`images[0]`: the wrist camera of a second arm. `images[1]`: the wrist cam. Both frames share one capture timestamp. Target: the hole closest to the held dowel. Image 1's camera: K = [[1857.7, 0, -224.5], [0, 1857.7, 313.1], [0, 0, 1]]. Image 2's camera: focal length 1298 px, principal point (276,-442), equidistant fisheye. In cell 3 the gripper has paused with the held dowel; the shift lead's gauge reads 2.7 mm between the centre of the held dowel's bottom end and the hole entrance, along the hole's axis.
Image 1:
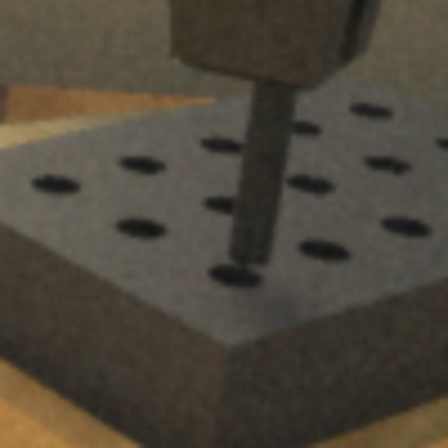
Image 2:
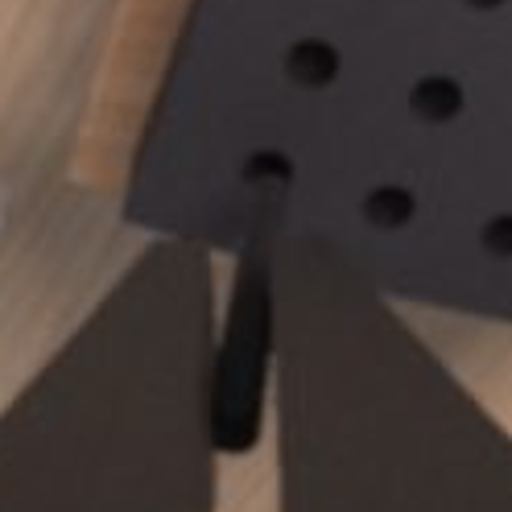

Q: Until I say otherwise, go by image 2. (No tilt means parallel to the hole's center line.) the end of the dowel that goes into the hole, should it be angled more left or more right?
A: left
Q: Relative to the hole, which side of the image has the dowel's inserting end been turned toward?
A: Right
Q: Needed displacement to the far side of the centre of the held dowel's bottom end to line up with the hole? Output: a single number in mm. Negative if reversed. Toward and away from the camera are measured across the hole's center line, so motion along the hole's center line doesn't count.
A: -1.1
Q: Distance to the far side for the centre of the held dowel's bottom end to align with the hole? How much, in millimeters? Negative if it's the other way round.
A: -1.1
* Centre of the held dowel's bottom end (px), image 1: (249,257)
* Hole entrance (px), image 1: (235,276)
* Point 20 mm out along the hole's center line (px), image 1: (264,112)
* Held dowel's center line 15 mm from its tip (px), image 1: (267,137)
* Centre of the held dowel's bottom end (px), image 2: (269,192)
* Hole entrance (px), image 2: (266,173)
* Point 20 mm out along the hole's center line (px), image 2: (270,261)
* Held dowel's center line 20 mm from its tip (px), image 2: (255,284)
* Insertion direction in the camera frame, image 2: [-0.02, -0.02, 1.00]
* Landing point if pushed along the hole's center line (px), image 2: (269,181)
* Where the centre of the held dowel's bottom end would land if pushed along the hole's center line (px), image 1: (245,278)
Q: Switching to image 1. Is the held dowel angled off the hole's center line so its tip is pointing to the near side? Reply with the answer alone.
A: No
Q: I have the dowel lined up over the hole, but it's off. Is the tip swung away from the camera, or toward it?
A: Away from the camera.
